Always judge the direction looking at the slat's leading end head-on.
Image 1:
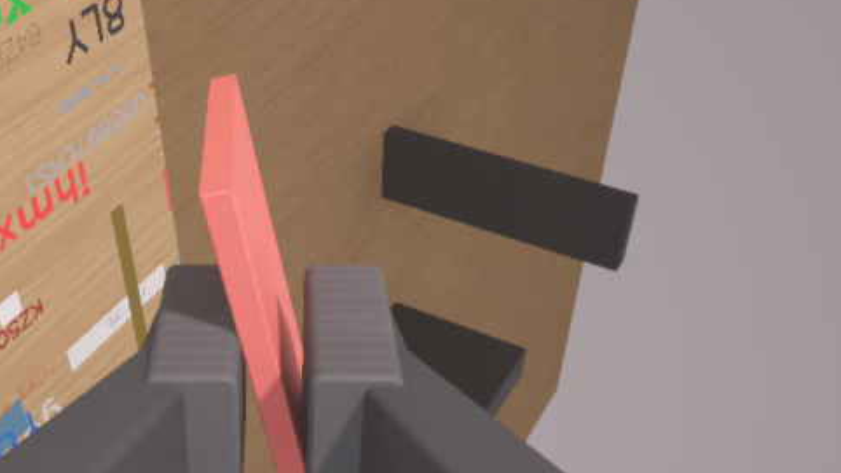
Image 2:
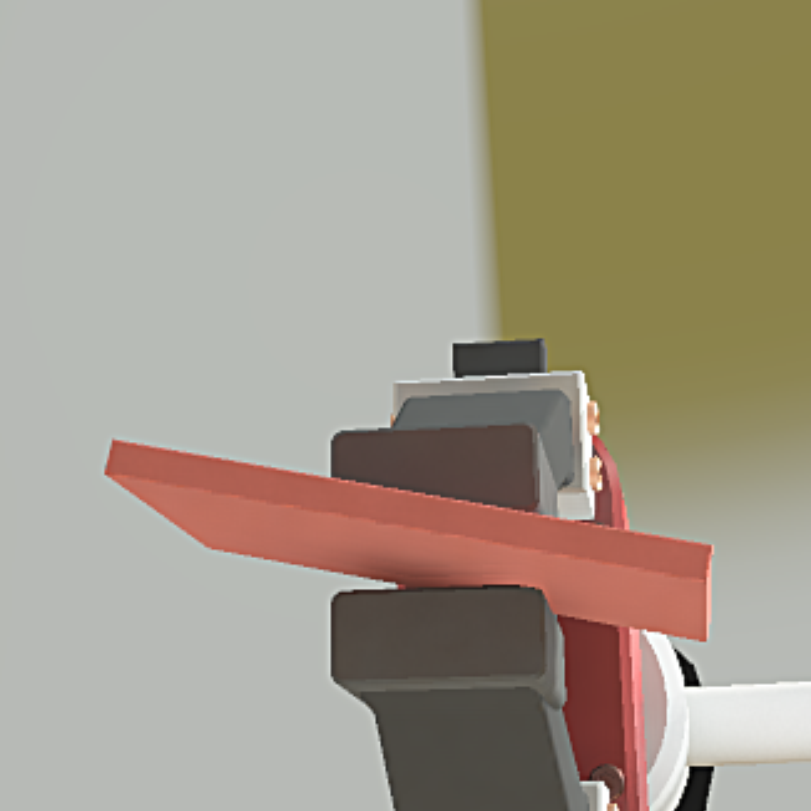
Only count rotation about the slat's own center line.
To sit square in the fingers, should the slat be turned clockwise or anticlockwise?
anticlockwise

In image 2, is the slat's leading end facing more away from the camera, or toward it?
toward
